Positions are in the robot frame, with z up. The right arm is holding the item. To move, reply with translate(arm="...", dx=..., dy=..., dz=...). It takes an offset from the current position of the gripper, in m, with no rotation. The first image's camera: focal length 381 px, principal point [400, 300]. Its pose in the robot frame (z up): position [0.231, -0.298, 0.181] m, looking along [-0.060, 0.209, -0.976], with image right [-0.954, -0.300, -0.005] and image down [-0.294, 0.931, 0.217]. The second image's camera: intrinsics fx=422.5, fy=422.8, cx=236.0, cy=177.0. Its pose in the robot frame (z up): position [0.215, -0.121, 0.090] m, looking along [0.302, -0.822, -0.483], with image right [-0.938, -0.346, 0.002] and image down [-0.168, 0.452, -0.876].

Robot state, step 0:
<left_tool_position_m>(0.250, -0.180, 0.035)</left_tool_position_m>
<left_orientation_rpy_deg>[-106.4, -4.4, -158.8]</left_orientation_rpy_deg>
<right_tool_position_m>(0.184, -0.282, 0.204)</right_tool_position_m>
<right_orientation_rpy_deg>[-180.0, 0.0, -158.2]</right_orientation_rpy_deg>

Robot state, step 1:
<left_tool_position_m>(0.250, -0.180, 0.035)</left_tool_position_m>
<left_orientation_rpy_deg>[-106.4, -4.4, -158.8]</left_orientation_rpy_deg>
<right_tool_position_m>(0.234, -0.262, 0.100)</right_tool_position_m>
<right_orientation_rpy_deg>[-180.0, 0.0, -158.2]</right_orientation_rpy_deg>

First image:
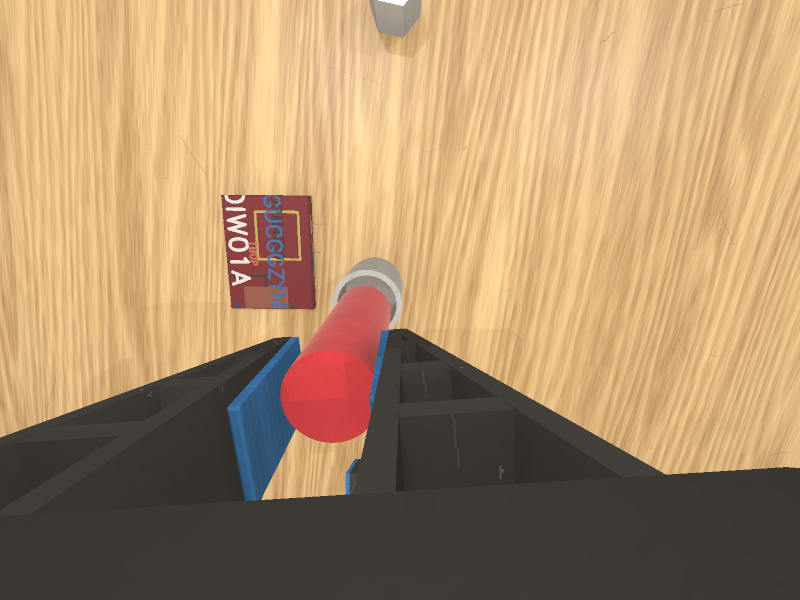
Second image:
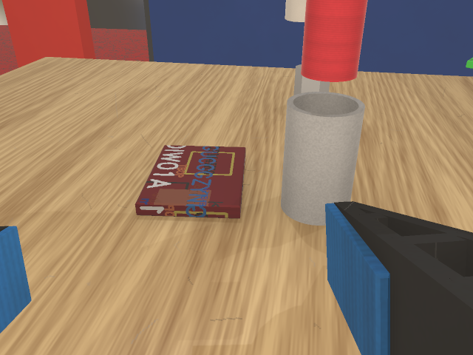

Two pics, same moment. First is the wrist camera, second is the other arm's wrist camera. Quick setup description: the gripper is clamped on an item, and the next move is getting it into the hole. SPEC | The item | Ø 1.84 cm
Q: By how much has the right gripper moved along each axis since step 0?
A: (0.050, 0.020, -0.104)
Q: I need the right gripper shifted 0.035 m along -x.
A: translate(arm="right", dx=-0.035, dy=0.000, dz=0.000)
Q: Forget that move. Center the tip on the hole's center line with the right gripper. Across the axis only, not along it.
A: translate(arm="right", dx=0.000, dy=0.000, dz=0.000)
